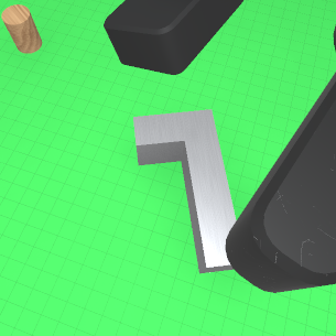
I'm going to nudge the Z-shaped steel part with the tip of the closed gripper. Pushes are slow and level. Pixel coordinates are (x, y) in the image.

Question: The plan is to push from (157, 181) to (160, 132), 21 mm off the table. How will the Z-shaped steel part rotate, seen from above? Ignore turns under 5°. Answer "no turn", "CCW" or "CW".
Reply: CW
